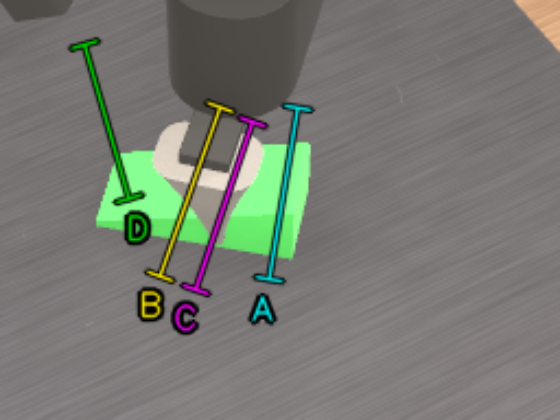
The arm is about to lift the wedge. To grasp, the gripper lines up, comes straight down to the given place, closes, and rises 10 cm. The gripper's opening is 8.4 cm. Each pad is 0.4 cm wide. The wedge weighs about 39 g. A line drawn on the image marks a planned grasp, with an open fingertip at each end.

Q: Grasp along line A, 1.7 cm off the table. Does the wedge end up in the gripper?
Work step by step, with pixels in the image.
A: Open fingertips: [269, 279] and [297, 107]
Way in: clear.
The fingers overlap it by 1.1 cm from their tips.
Width at the pads: 3.4 cm
Once gripped, the pads press on it head-on.
Weight: about 39 g
Center of mass: [229, 196], 2.1 cm horizontally from the middle of where it's gripped
The pads can hold that.
Answer: Yes
